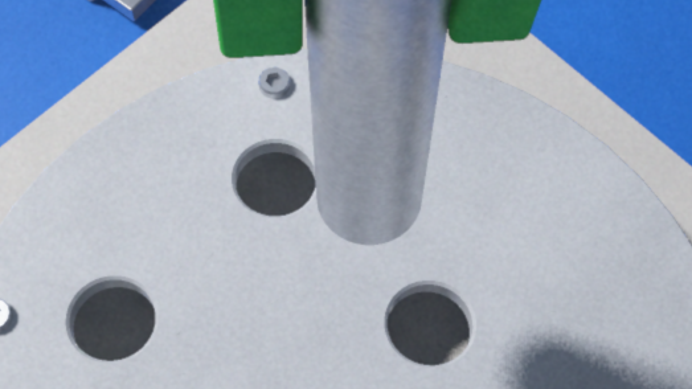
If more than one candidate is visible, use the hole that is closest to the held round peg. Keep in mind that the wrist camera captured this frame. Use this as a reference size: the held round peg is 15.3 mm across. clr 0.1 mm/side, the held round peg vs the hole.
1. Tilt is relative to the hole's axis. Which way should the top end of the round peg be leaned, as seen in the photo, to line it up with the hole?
Right
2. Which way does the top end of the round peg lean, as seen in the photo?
Left
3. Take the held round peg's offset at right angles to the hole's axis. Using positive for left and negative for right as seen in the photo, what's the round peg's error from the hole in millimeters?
+14 mm
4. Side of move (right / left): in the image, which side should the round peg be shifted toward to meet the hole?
Right
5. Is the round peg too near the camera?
No
